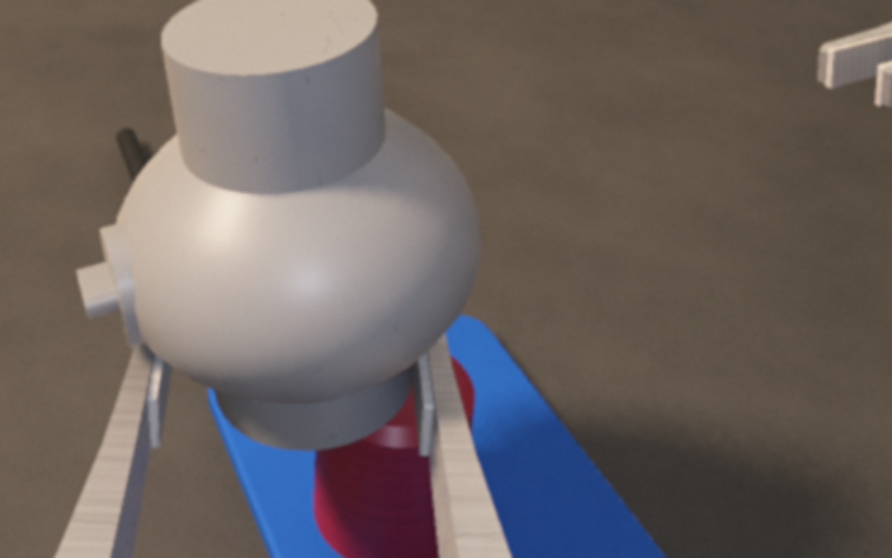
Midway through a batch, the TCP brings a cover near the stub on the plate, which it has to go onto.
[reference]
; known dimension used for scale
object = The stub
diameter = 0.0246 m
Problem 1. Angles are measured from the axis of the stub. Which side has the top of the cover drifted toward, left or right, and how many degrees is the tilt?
Left, 7°

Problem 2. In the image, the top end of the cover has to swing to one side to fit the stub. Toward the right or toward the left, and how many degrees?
Toward the right, 7°

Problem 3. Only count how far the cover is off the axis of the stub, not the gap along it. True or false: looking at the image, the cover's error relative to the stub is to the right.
False

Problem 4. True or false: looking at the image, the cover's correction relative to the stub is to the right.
True

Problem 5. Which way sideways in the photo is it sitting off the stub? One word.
left

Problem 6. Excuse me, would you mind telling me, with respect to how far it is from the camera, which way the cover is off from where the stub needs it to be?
Too near the camera

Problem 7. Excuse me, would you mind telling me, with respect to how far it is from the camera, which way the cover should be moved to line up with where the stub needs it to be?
Farther from the camera
